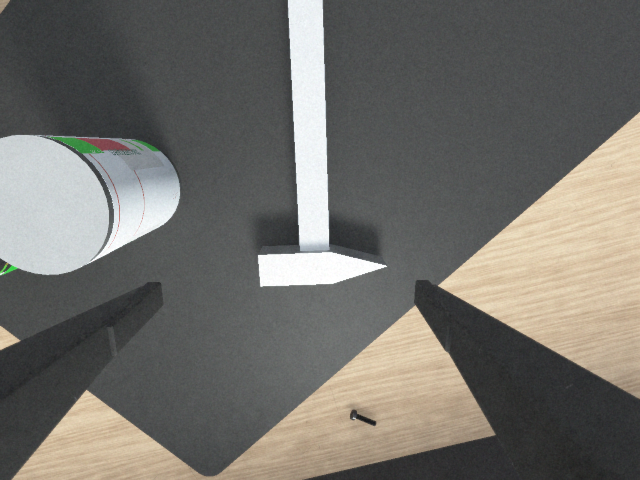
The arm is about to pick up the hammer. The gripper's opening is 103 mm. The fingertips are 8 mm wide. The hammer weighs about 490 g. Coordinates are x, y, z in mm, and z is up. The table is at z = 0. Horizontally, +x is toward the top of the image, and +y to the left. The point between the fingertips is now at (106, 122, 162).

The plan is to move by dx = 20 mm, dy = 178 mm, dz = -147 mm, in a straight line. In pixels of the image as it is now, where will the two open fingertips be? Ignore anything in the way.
(5, 197) and (139, 196)

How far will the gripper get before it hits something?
About 82 mm

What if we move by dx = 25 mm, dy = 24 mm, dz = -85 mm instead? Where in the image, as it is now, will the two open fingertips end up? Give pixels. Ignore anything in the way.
(174, 202) and (341, 202)

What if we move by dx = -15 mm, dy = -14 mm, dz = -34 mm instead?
(220, 295) and (421, 293)

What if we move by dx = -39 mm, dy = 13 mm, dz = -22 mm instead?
(163, 350) and (371, 348)

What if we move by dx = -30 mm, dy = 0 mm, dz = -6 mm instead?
(175, 351) and (406, 349)
